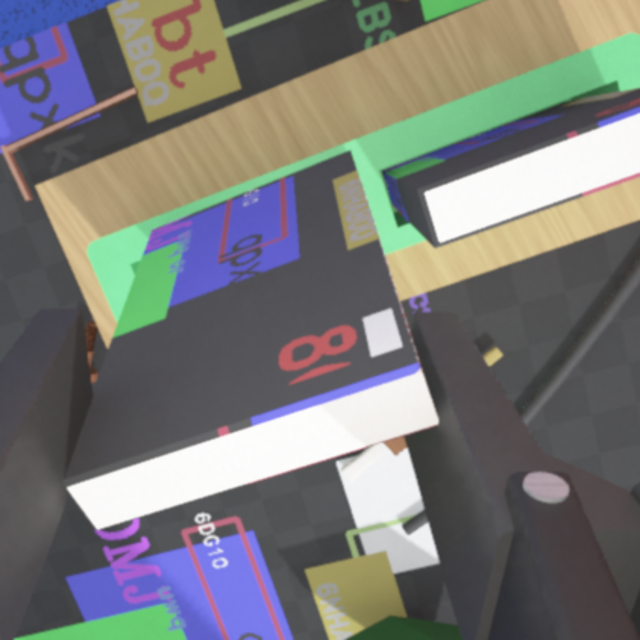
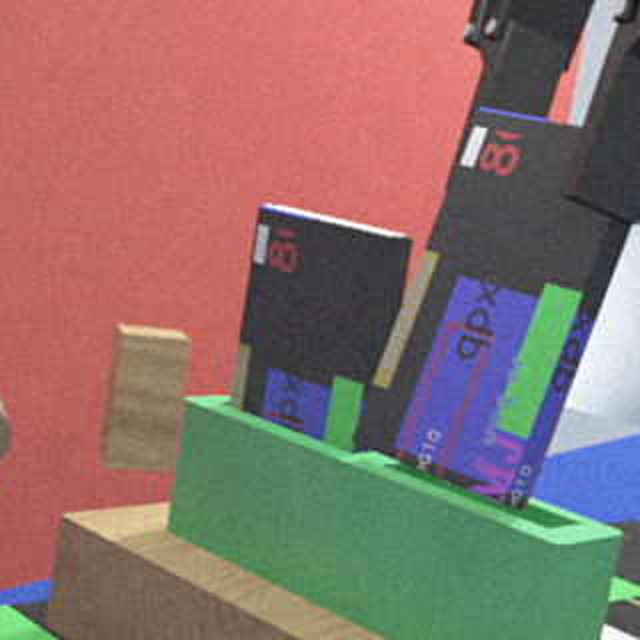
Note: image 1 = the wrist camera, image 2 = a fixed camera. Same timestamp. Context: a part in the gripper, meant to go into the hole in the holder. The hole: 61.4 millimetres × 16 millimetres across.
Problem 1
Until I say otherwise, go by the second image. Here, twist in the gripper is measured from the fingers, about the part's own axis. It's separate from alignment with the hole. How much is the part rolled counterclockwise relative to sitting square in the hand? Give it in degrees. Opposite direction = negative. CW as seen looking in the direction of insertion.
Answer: 23
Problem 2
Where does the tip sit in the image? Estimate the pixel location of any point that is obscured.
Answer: (434, 475)
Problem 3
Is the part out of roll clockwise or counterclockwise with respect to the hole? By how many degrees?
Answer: counterclockwise, 1 deg
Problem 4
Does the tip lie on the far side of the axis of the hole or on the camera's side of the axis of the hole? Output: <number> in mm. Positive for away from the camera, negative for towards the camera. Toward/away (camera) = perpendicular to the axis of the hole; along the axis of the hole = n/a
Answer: -2.4
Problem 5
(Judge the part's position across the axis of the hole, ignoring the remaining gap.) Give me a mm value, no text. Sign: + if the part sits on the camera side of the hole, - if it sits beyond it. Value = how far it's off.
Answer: 2.4
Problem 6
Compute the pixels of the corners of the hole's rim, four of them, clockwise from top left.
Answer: (380, 464), (417, 461), (583, 523), (548, 529)
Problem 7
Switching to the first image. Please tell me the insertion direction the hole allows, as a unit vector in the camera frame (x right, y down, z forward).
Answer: [0.09, -0.31, 0.95]
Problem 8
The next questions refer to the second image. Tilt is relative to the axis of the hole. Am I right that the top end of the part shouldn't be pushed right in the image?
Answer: Yes
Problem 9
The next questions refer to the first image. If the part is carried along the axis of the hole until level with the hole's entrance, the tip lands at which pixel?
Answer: (257, 208)
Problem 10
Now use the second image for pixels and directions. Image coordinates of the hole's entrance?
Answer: (478, 493)
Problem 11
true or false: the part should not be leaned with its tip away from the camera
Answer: false
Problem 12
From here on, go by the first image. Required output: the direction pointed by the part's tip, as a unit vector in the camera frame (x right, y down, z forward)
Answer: [0.01, -0.55, 0.83]
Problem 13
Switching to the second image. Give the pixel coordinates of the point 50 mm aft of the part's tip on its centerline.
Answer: (497, 308)
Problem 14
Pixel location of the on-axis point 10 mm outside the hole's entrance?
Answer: (484, 458)
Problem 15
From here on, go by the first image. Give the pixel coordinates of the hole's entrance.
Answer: (240, 253)
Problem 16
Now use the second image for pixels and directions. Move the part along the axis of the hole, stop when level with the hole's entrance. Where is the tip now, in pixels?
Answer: (432, 486)
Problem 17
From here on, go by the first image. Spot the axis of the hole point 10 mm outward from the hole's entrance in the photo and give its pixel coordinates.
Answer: (236, 259)
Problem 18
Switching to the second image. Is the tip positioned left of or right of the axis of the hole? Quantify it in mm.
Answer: left, 13.0 mm
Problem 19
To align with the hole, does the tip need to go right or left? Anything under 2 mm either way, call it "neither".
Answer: right
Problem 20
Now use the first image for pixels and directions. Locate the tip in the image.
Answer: (256, 209)
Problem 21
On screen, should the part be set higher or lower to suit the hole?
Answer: lower
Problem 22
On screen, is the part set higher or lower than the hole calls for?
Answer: higher
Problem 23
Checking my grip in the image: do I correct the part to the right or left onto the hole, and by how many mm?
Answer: Left, 4.7 mm
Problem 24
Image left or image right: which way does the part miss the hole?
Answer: Image right
